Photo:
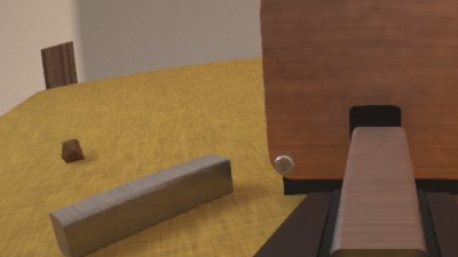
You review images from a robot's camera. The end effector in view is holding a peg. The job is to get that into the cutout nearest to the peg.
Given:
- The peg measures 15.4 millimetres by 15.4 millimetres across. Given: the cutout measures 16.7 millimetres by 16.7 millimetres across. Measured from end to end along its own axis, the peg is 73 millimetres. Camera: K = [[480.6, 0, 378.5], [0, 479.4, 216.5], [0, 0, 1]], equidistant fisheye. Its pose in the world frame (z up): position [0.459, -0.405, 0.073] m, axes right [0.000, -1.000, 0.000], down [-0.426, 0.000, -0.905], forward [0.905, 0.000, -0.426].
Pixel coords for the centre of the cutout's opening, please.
(375, 130)
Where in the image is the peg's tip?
(379, 151)
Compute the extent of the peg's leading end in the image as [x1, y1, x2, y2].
[352, 126, 405, 175]
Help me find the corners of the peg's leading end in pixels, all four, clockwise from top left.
(352, 126), (405, 126), (404, 175), (353, 175)
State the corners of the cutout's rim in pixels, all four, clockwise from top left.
(348, 105), (402, 105), (401, 155), (349, 155)
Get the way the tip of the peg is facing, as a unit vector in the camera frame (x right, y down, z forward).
[0.00, -0.43, 0.90]
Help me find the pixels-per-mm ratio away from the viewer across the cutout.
3.0
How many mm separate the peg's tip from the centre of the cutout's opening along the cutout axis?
Can't tell exactly from nearly end-on: probably 4 to 21 mm. A look from the side would settle it.
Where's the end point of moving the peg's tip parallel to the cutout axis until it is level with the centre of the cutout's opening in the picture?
(379, 140)
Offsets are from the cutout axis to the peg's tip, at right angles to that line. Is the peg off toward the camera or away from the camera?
away from the camera
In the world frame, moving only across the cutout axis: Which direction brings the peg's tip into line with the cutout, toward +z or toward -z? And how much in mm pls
3 mm +z
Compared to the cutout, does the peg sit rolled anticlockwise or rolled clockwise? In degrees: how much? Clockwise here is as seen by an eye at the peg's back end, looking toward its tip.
0°
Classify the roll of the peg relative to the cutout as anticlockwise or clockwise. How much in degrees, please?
0°
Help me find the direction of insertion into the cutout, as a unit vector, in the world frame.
[1.00, 0.00, 0.00]
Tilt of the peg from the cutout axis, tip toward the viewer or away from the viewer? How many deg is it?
0°
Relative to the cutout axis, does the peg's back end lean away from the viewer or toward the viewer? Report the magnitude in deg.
0°
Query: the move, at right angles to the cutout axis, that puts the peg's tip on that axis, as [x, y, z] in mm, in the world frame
[0.0, 1.1, 3.2]
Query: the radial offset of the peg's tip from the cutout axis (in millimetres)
3
